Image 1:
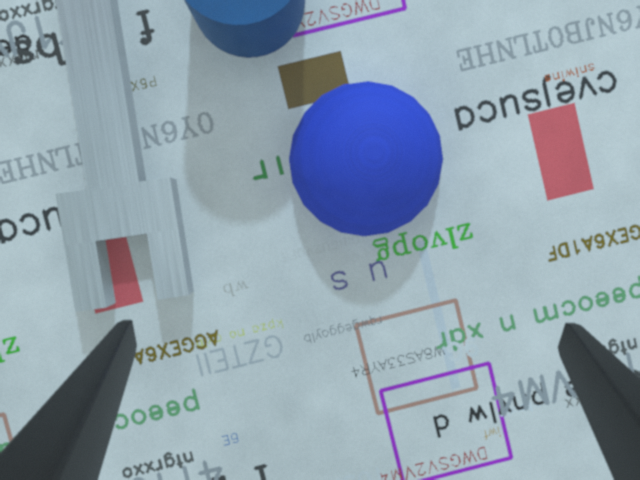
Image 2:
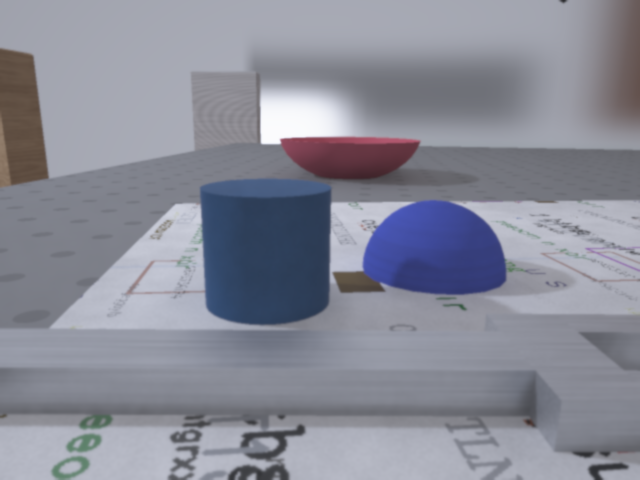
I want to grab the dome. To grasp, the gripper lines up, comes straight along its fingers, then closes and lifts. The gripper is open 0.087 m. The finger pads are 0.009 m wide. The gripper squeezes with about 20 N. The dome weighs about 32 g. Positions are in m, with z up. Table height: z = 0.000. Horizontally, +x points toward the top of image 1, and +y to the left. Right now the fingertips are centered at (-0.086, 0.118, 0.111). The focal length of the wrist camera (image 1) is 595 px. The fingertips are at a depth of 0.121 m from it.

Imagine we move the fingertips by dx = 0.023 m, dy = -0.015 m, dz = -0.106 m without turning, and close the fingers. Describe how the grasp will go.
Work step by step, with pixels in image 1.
Open fingertips: (254, 215) and (481, 218)
Their height above the table: 0.005 m
Way in: clear.
The fingers overlap it by 0.012 m from their tips.
They meet a corner or a slope.
That's too steep for friction to hold.
Answer: It slips out as the fingers close.
